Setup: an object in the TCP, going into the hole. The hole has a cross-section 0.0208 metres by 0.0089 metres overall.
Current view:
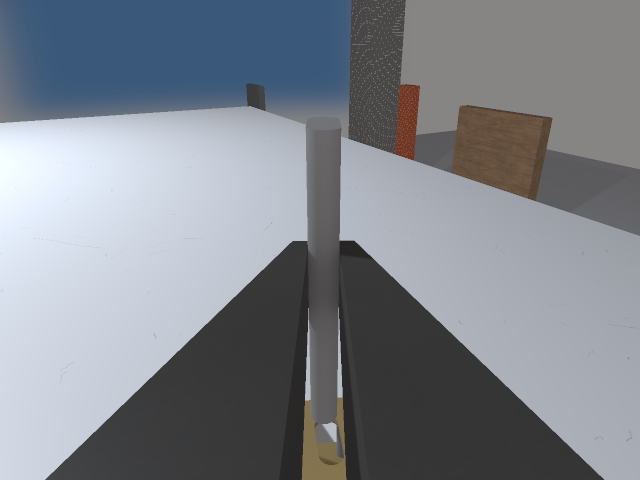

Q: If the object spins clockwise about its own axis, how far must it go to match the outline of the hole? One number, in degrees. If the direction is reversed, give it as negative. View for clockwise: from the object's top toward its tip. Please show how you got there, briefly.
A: Across its tip, its midline runs from (311,399) to (336,399)
Matched to the hole, that would run from (311,401) to (336,398)
So it's rolled about 7° clockwise
=> -7

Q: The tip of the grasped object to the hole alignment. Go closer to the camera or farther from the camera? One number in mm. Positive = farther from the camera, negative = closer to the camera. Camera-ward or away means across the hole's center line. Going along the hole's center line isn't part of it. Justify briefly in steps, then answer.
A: Tip at (323,399), hole at (328,439)
Gap along the axis ≈ 18.9 mm
Pushed straight in, it lands at (323,441)
Its miss has a component of 2.4 px closer to the camera
Scale that way ≈ 2.37 px/mm
Offset = 2.4 / 2.37 = 1.0 mm
=> 1.0

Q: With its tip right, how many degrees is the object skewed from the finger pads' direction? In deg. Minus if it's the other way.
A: 0
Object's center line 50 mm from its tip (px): (323,264)
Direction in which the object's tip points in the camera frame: [0.01, 0.91, 0.41]
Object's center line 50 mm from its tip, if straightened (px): (323,264)
